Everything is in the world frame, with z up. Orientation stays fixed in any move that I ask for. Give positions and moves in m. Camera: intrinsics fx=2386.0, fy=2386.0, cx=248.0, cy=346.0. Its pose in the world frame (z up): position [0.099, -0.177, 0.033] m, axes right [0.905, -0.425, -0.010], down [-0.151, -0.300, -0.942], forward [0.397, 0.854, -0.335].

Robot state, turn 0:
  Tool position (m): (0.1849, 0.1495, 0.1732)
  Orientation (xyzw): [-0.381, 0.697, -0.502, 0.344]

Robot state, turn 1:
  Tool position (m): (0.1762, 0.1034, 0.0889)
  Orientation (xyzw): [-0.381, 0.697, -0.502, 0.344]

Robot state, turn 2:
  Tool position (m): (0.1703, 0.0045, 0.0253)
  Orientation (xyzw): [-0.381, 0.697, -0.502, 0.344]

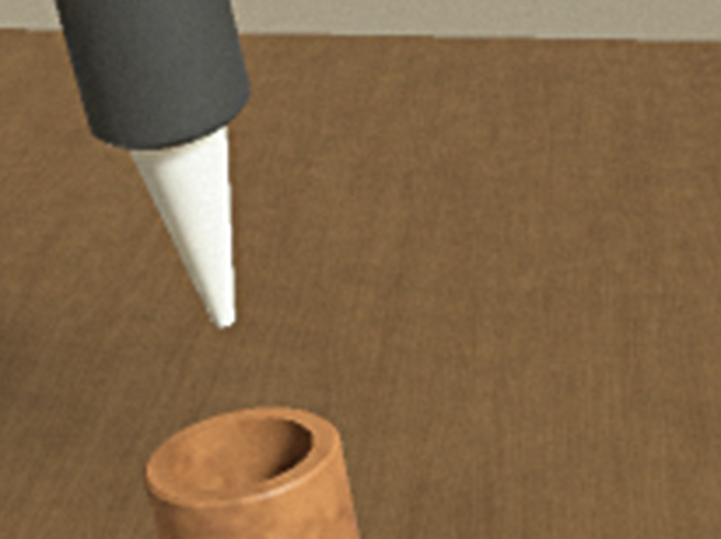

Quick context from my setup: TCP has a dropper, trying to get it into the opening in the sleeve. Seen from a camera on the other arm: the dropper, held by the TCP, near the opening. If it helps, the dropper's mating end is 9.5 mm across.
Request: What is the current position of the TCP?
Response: (0.1703, 0.0045, 0.0253)
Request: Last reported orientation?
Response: [-0.381, 0.697, -0.502, 0.344]
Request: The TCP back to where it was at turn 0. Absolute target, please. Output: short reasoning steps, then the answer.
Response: Now at (0.1703, 0.0045, 0.0253)
Move by (0.0146, 0.1450, 0.1479)
x: 0.1703 + 0.0146 = 0.1849
y: 0.0045 + 0.1450 = 0.1495
z: 0.0253 + 0.1479 = 0.1732
=> (0.1849, 0.1495, 0.1732)
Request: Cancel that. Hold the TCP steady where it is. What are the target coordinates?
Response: (0.1703, 0.0045, 0.0253)
